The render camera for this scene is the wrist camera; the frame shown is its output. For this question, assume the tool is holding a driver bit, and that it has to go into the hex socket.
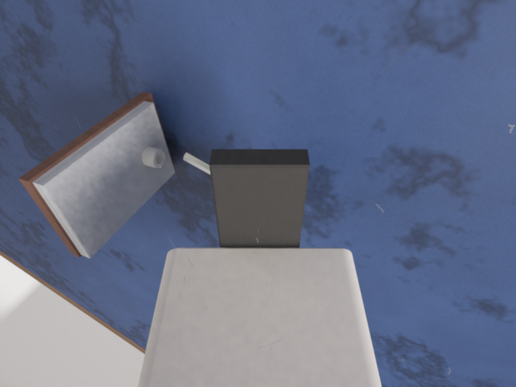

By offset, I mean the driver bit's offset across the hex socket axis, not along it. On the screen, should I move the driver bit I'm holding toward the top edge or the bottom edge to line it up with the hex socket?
bottom
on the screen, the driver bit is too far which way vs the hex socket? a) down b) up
b
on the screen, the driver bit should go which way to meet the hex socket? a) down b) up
a
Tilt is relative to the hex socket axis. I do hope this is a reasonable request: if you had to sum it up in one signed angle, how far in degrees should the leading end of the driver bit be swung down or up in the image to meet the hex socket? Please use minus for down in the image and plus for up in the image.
-14°
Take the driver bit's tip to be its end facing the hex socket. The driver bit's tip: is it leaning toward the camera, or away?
toward
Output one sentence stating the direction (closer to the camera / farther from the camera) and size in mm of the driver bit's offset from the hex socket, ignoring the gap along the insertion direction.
The driver bit is 4.6 mm farther from the camera.
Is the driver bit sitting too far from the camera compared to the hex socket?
Yes
